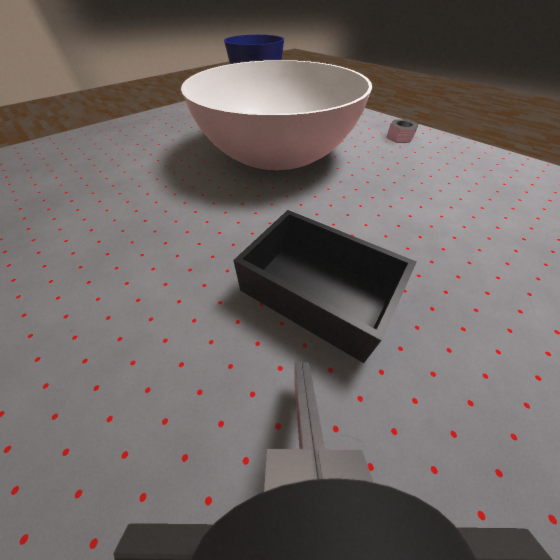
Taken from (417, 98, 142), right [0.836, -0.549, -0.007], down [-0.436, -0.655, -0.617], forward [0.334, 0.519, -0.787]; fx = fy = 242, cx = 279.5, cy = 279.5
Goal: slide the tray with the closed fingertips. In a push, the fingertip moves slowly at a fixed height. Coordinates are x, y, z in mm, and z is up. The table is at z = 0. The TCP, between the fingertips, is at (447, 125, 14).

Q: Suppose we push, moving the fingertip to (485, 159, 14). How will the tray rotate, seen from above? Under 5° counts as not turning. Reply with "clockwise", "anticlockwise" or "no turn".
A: no turn

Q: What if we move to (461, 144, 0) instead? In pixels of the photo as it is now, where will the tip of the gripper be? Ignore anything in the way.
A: (300, 340)

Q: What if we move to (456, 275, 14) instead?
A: (205, 216)

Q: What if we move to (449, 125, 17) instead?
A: (304, 368)

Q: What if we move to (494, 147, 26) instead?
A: (344, 289)
